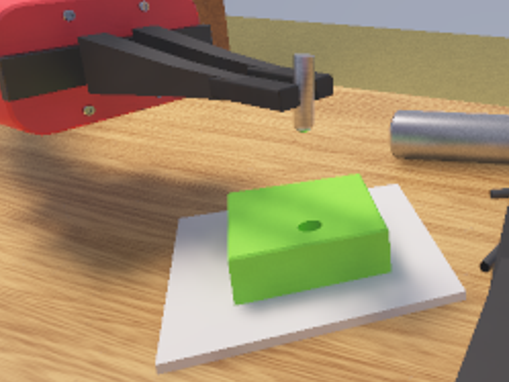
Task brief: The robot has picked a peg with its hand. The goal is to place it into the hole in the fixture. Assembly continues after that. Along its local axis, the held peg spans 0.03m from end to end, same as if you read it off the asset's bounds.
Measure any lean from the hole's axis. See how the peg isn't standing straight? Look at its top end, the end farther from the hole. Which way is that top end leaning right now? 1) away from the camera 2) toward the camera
1

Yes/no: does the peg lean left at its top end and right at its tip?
no

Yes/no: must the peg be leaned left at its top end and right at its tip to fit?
yes

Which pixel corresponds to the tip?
x=303, y=132

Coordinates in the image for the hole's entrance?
x=310, y=225

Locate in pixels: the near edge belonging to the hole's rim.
x=310, y=231

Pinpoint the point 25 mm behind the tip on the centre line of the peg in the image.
x=304, y=68

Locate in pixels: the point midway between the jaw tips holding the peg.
x=308, y=92

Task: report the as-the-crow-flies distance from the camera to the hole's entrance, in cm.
26.1 cm

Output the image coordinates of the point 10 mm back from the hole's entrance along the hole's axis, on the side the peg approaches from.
x=307, y=204

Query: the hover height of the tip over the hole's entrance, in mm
41.5 mm

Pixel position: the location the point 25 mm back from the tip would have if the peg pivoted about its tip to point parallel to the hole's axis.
x=297, y=69

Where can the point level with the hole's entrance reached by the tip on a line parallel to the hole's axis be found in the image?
x=312, y=227

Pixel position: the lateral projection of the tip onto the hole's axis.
x=301, y=131

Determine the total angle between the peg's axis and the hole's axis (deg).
8°
